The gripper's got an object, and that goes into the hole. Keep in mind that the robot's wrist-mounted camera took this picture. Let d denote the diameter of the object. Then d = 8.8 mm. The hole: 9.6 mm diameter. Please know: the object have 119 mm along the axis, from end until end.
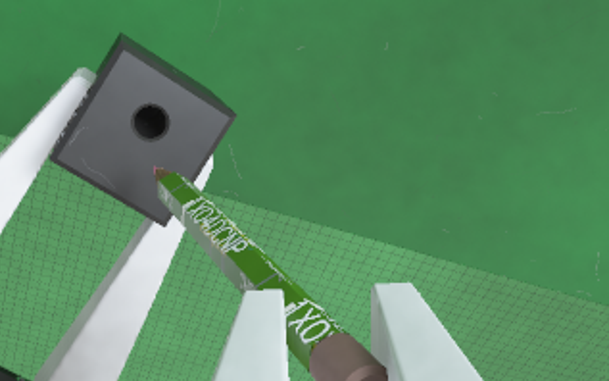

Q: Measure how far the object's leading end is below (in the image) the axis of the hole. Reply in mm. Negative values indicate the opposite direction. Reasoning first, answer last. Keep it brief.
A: Leading end at (154, 168), hole at (150, 122)
Gap along the axis ≈ 24.6 mm
Pushed straight in, it lands at (150, 152)
Its miss has a component of 29.8 px down in the image
Scale that way ≈ 3.34 px/mm
Offset = 29.8 / 3.34 = 8.9 mm
Final answer: 8.9

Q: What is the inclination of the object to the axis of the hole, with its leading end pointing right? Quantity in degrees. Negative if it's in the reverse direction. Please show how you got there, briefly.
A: Leading end at (154, 168)
50 mm back along its center line: (213, 230)
If it were straight, that would be at (164, 213)
The difference has a component of 48.7 px right
At about 4.69 px/mm, that's 48.7 / 4.69 = 10.4 mm
Its rear end leans asin(10.4 / 50) = 12° that way, so its leading end points left
Final answer: -12

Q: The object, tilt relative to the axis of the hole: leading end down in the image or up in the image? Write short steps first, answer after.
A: Leading end at (154, 168)
50 mm back along its center line: (213, 230)
If it were straight, that would be at (164, 213)
The difference has a component of 20.3 px down in the image
At about 4.54 px/mm, that's 20.3 / 4.54 = 4.5 mm
Its rear end leans asin(4.5 / 50) = 5° that way, so its leading end points up in the image
Final answer: Up

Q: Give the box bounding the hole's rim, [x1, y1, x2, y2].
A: [134, 106, 166, 138]

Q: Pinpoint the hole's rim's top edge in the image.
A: (150, 106)

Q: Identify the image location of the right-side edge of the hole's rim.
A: (166, 122)

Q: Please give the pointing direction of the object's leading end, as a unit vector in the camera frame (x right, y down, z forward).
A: [-0.35, -0.31, 0.88]

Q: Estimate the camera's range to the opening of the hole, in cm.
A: 24.4 cm

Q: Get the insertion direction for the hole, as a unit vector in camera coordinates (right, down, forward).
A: [-0.15, -0.24, 0.96]
